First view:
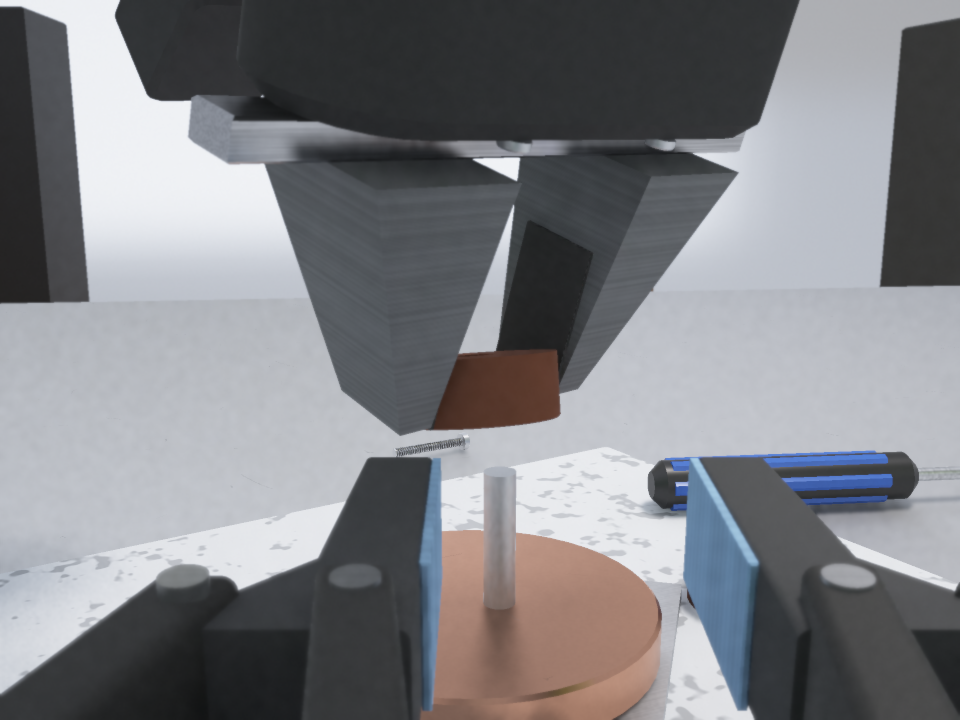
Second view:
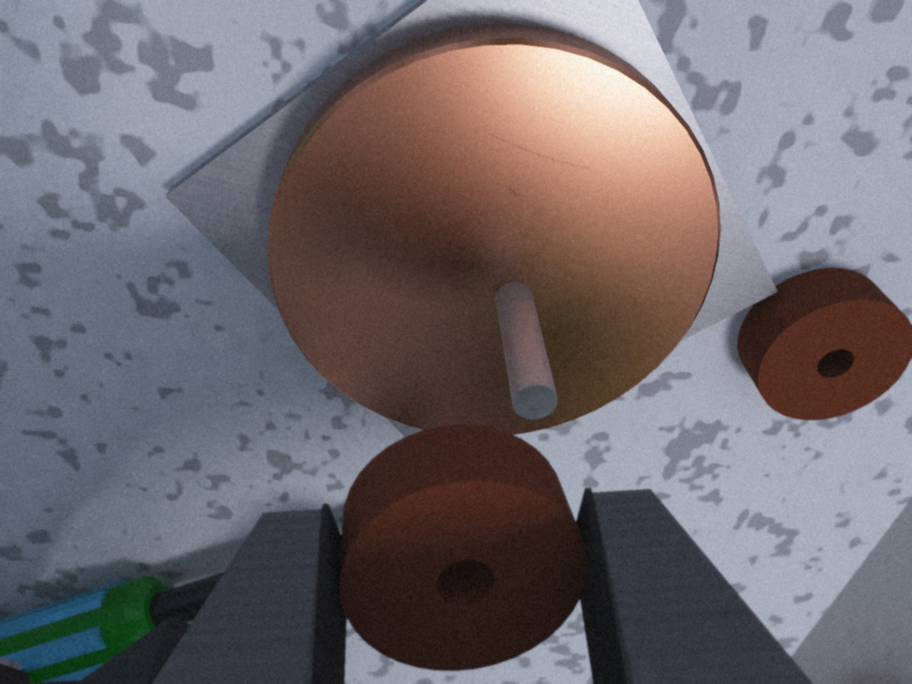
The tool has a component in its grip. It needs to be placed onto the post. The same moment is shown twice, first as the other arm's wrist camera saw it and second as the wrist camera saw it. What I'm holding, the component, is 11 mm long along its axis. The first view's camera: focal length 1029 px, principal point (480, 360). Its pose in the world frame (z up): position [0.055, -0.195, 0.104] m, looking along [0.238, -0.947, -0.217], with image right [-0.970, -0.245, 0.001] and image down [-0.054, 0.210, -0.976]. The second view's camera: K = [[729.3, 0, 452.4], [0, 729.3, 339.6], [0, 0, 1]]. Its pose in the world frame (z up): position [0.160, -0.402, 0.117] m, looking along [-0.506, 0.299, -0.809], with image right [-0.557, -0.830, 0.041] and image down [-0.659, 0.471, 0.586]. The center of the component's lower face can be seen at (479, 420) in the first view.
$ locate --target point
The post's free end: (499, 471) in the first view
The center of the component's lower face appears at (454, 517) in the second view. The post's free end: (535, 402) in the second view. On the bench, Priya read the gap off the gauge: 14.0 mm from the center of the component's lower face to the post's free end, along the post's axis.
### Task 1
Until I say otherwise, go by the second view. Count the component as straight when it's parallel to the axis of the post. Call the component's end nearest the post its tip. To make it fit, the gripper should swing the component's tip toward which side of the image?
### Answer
Right
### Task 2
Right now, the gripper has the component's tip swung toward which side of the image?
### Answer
Left
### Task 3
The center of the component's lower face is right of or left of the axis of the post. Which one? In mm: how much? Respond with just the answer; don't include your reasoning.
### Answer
left, 12.6 mm
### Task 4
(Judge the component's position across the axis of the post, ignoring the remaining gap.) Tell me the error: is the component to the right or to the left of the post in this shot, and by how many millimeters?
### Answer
To the left, 12.6 millimeters
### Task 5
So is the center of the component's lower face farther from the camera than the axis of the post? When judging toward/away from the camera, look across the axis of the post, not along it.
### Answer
yes
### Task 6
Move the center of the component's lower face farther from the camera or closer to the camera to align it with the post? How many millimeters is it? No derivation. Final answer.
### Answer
closer, 5.6 mm
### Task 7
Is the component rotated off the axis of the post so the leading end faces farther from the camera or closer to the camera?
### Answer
farther
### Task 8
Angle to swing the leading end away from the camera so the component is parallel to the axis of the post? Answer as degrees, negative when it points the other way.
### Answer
-10
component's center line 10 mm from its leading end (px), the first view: (475, 363)
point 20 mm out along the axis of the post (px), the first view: (500, 369)
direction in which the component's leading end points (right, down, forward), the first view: [0.06, 1.00, 0.04]
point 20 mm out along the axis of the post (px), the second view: (557, 514)
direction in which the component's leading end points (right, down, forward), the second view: [-0.11, -0.43, 0.89]
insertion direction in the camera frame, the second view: [-0.04, -0.59, 0.81]
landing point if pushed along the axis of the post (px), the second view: (450, 442)
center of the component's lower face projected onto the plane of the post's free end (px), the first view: (479, 495)
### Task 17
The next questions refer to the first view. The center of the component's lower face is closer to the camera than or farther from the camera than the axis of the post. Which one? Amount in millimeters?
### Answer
closer, 13.2 mm
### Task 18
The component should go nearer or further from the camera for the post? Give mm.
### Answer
Further, 13.2 mm.
